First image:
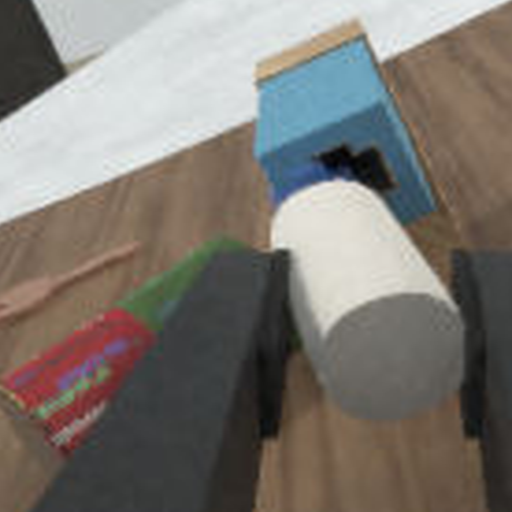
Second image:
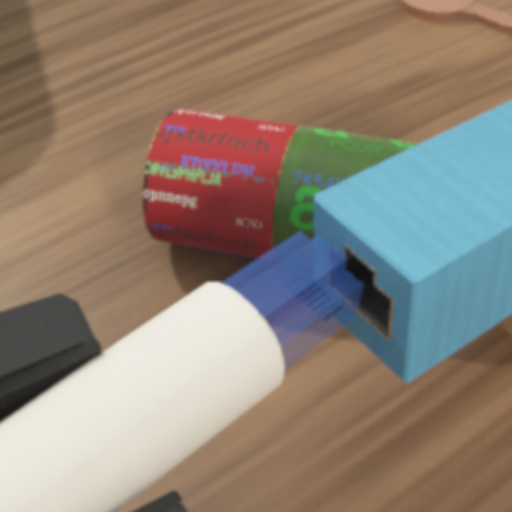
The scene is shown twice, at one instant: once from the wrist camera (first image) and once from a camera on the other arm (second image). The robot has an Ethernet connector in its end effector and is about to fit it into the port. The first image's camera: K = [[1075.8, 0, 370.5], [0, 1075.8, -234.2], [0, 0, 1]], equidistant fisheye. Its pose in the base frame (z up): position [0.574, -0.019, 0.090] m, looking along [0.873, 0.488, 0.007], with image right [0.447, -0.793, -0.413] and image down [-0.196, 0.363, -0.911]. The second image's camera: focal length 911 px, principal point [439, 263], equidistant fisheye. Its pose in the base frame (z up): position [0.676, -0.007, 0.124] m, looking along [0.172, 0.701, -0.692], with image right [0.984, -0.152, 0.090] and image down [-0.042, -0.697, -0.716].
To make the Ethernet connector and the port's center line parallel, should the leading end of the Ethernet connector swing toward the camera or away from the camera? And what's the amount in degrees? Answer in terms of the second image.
toward, 5 degrees

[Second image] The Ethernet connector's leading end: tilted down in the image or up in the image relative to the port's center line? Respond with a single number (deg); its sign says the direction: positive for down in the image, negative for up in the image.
-6

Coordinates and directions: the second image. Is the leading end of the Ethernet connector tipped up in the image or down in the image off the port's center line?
up

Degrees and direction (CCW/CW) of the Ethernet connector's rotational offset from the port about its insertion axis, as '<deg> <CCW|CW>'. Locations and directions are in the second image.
9 CW

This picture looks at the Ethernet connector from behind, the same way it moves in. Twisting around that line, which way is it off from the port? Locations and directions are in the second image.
Clockwise.

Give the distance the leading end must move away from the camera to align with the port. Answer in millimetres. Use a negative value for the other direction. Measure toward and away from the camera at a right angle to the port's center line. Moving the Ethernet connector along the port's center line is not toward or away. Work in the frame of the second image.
-2.9

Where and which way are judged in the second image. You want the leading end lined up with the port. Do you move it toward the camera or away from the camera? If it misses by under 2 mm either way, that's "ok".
toward

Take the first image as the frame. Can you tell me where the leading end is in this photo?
[314, 200]

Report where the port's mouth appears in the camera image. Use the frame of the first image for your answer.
[346, 184]

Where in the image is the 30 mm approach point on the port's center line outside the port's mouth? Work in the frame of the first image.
[361, 270]

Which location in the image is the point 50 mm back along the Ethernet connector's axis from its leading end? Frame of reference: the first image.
[387, 344]

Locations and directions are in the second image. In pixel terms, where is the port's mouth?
[359, 292]

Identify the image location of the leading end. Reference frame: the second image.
[329, 272]

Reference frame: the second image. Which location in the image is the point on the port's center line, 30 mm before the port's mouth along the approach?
[160, 407]

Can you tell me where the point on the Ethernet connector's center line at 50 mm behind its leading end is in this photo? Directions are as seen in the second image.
[12, 501]

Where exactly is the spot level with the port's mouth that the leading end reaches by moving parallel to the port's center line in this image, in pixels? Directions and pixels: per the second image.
[334, 269]

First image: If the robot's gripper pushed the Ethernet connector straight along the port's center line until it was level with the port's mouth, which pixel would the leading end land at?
[313, 197]

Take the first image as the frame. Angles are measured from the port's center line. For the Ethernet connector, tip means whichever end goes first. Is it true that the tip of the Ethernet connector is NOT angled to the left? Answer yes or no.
no

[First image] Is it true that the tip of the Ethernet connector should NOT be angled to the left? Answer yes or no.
yes
